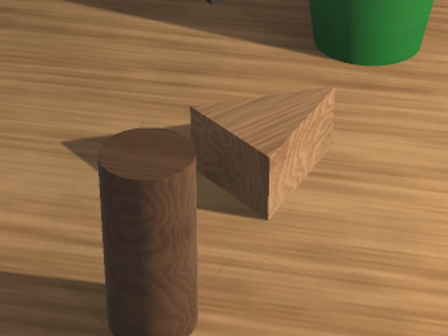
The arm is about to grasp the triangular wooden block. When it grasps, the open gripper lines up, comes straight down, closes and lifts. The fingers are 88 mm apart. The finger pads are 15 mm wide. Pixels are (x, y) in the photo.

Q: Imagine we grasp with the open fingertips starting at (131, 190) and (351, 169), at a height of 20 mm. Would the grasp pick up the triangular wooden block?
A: No.
